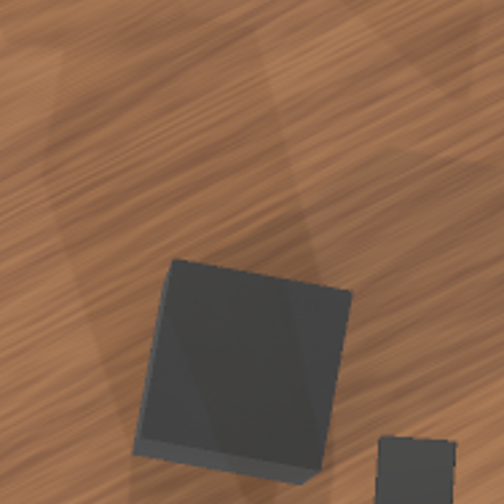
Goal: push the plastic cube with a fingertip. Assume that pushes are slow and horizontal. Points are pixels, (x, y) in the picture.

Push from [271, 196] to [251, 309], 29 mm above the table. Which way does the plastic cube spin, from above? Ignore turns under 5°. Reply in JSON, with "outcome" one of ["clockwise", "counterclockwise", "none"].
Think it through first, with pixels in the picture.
In the picture, it goes mostly down.
The center of mass is at [238, 375].
The push's line passes through the center of mass.
Pushing down, through the center of mass, slides it with almost no turn.
Answer: {"outcome": "none"}
